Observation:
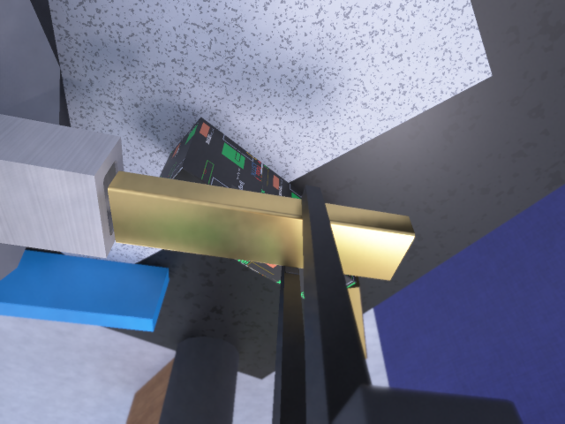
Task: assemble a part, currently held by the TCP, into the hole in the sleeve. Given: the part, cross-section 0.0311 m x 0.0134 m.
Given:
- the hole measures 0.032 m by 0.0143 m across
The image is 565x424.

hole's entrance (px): (113, 198)
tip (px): (117, 207)
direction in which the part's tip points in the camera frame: [-0.98, -0.15, -0.09]
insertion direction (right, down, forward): [-0.98, -0.17, -0.13]
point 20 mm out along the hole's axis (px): (159, 206)
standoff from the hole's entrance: 3.7 mm
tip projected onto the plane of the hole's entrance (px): (108, 206)

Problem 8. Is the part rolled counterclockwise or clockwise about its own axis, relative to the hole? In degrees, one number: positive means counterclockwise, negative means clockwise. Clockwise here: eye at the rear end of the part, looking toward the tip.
-1

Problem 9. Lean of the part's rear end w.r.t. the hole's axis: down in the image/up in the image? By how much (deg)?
up, 1°

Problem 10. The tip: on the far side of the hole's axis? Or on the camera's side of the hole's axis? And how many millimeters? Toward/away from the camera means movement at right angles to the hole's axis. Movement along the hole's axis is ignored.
camera's side, 4.0 mm

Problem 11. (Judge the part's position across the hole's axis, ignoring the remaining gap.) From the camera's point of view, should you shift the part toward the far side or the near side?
The far side

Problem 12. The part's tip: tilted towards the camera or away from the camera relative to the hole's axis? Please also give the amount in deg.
away, 2°

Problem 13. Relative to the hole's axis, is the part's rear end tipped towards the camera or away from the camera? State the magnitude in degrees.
towards, 2°
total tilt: 2°
